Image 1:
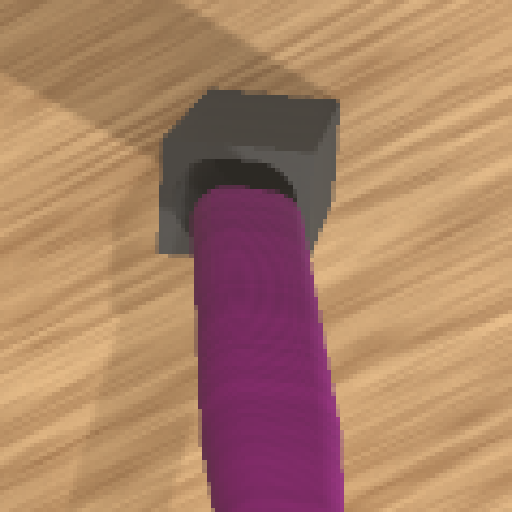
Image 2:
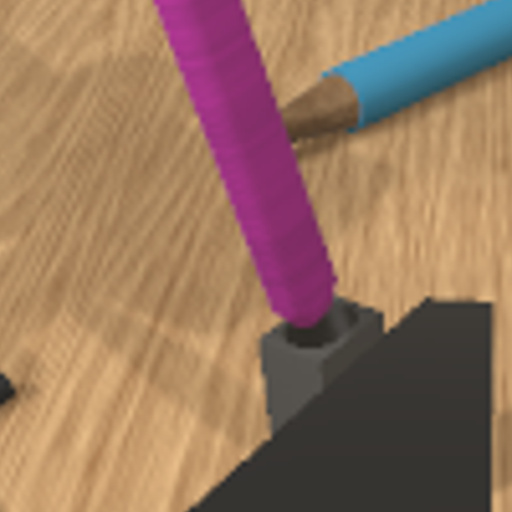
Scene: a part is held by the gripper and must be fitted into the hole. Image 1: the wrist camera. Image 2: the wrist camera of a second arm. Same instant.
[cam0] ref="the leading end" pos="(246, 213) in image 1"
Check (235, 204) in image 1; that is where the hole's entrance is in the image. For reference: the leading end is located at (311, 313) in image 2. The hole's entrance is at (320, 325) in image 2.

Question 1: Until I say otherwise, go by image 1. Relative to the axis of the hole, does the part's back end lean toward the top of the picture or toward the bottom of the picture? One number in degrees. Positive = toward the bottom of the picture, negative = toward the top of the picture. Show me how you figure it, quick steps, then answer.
Leading end at (246, 213)
50 mm back along its center line: (266, 396)
If it were straight, that would be at (183, 321)
The difference has a component of 76.3 px toward the bottom of the picture
At about 11.46 px/mm, that's 76.3 / 11.46 = 6.7 mm
Its back end leans asin(6.7 / 50) = 8° that way, so its leading end points toward the top of the picture
So: +8
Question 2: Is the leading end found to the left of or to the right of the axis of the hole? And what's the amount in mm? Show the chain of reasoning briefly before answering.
Leading end at (246, 213), hole at (235, 204)
Gap along the axis ≈ 3.0 mm
Pushed straight in, it lands at (249, 207)
Its miss has a component of 14.0 px right
Scale that way ≈ 9.32 px/mm
Offset = 14.0 / 9.32 = 1.5 mm
So: Right, 1.5 mm
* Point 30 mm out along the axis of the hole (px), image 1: (199, 261)
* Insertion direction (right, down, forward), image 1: [0.05, -0.38, 0.92]
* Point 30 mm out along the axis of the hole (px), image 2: (302, 155)
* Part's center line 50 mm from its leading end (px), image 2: (207, 25)
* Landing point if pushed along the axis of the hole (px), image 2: (313, 329)
